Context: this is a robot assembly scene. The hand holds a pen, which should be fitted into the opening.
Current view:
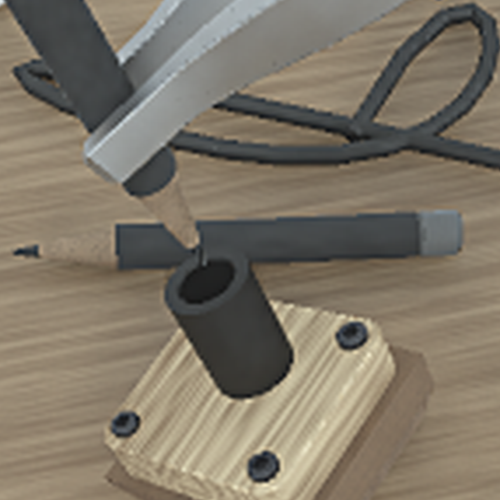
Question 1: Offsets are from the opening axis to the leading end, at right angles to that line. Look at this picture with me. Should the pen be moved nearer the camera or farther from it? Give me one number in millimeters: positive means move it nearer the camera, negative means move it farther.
+5 mm
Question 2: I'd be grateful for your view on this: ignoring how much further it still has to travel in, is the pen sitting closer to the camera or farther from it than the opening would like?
farther
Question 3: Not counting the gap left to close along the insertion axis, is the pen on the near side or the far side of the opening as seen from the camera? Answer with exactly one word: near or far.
far
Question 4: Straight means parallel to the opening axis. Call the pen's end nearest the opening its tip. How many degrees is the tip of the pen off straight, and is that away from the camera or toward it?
6°, away from the camera
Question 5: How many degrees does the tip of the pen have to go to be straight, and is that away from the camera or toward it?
6°, toward the camera
